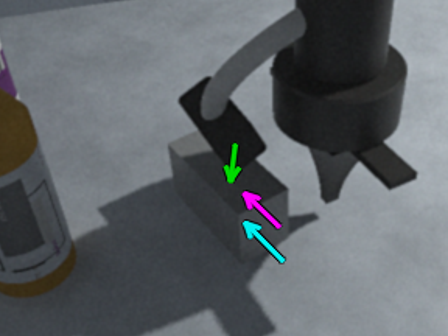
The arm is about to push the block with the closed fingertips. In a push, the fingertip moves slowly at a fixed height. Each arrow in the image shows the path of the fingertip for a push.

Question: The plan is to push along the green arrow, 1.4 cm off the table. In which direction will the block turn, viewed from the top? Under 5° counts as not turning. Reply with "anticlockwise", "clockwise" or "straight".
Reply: anticlockwise
